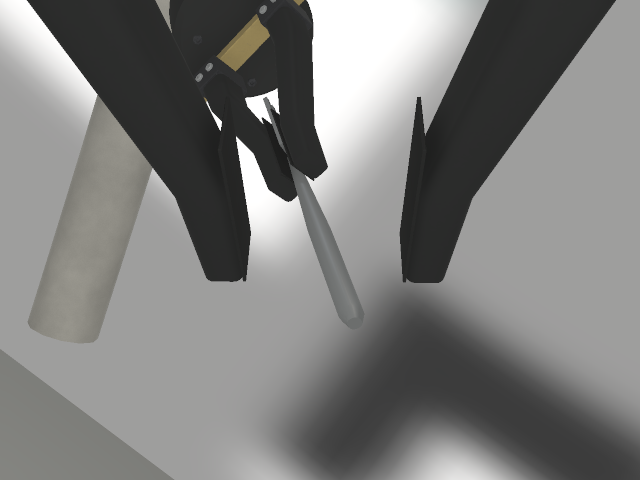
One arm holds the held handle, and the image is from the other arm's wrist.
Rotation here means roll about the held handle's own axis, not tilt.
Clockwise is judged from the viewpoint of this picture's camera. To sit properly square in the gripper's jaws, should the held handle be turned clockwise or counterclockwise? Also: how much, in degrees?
counterclockwise, 15°
